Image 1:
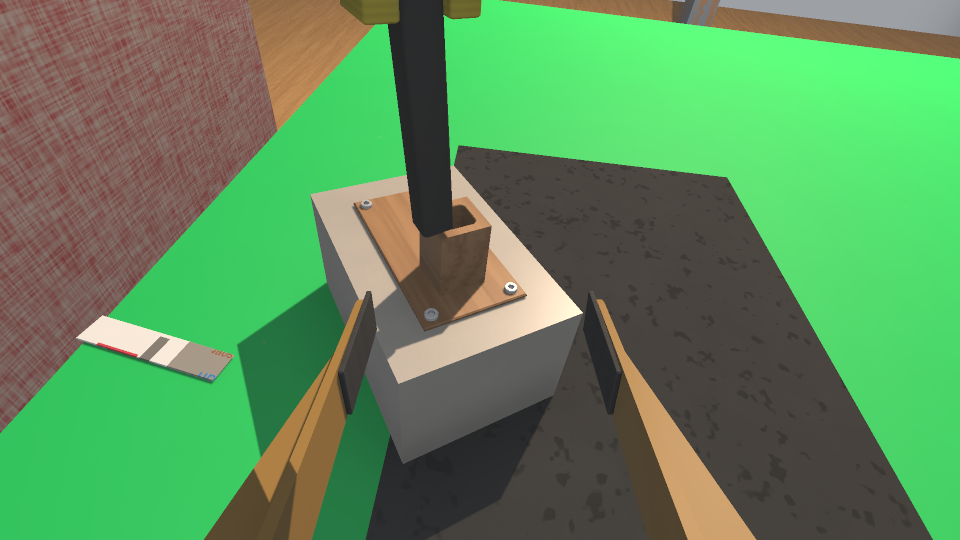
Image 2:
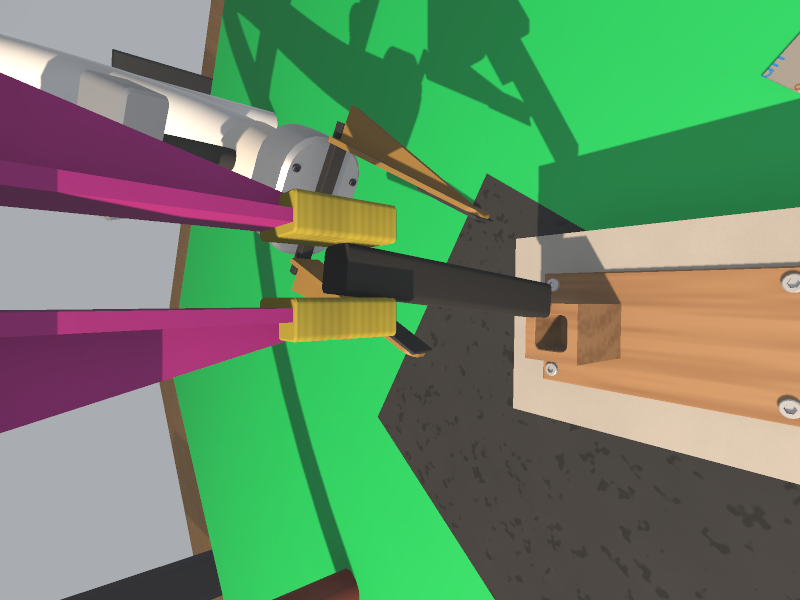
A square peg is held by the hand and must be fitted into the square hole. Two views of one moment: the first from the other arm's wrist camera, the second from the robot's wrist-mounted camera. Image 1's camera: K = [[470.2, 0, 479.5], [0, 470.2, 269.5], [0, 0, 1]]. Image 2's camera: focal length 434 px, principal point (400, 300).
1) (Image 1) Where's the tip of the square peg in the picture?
(432, 223)

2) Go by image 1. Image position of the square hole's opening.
(455, 216)

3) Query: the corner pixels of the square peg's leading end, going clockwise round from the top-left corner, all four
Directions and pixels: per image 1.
(410, 219), (440, 209), (455, 227), (424, 238)

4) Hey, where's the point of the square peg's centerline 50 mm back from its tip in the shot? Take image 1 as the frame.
(422, 104)

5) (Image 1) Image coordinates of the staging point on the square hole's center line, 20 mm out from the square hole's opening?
(457, 175)

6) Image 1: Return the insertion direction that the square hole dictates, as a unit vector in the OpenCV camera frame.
[-0.09, 0.73, 0.68]

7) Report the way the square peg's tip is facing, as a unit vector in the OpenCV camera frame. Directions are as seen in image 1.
[-0.01, 0.69, 0.72]

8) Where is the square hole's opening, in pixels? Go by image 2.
(550, 332)

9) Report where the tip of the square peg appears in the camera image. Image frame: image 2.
(535, 300)

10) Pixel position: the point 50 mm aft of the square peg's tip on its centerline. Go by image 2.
(441, 285)

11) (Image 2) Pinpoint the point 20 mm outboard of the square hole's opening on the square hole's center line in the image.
(517, 335)

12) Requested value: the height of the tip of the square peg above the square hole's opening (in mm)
3.1 mm

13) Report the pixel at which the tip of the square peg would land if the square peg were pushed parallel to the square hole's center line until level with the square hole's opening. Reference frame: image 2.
(540, 300)

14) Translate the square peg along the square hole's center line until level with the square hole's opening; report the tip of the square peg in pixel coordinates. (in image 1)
(432, 229)

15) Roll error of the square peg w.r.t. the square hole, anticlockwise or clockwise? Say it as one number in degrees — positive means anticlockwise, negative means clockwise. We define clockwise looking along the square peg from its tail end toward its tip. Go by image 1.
1

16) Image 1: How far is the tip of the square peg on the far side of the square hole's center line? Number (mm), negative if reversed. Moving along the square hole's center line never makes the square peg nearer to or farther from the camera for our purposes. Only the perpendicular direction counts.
-9.5

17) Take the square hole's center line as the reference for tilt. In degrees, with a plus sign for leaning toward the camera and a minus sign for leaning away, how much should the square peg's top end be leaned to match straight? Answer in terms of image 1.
-3°

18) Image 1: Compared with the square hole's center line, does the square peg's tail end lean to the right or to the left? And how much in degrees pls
left, 5°
